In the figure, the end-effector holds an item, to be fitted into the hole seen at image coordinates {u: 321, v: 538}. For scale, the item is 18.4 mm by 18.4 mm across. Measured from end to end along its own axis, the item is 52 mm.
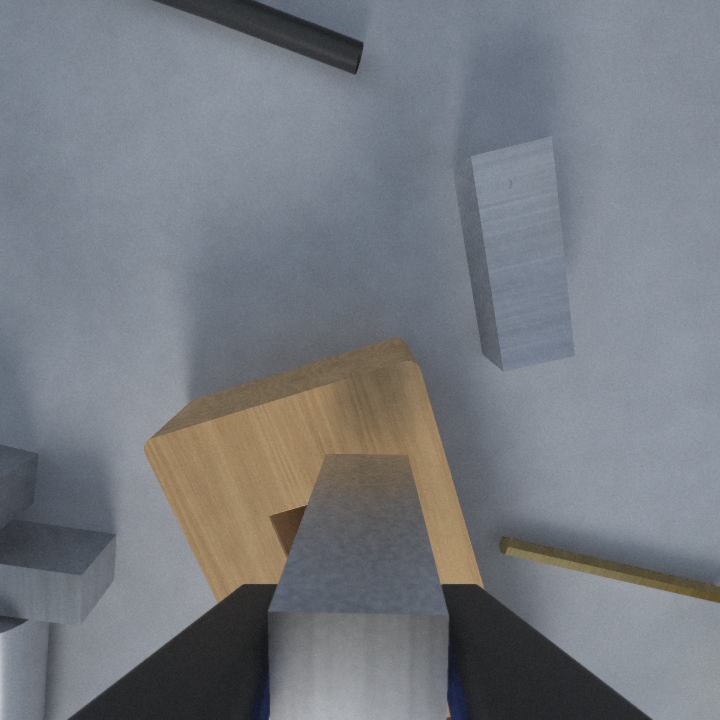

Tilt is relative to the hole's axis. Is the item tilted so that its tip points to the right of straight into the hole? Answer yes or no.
yes
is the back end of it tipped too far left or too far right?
left
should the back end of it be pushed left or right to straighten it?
right
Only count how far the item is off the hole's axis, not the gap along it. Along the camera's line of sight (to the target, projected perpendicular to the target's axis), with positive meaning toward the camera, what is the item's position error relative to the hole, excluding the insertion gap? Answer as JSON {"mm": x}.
{"mm": 19.6}
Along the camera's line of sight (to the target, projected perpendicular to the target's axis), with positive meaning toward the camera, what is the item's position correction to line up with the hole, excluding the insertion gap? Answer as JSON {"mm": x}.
{"mm": -19.6}
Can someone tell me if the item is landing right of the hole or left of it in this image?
It's landing right of it.
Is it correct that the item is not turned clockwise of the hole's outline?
No
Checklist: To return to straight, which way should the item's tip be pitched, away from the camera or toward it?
The tip should be pitched 9° toward the camera.
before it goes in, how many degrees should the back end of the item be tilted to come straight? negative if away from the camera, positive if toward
-9°
